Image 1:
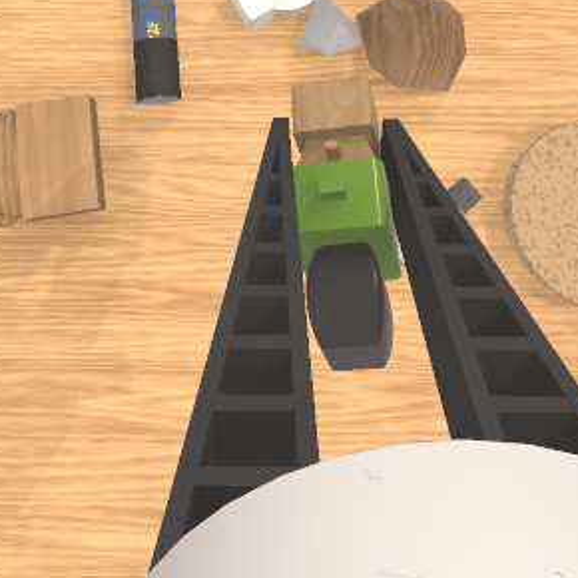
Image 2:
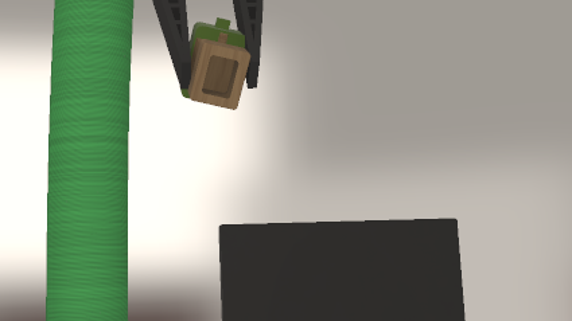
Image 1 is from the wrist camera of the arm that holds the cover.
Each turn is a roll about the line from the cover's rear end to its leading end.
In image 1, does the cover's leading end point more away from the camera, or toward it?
Away
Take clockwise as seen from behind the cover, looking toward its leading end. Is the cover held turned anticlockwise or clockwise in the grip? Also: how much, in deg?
14° anticlockwise
